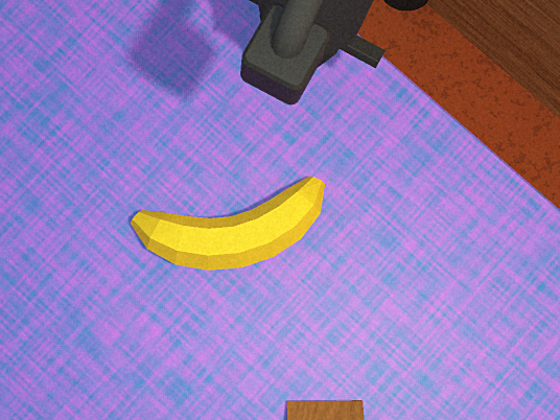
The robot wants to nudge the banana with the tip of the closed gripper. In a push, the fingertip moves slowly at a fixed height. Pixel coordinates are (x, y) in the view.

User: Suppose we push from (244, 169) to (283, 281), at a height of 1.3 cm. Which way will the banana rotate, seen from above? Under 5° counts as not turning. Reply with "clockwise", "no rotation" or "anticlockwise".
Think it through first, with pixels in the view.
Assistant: In the view, it goes mostly down.
The center of mass is at (234, 231).
The push's line passes right of the center of mass.
Pushing down, right of the center of mass, turns it clockwise.
Answer: clockwise
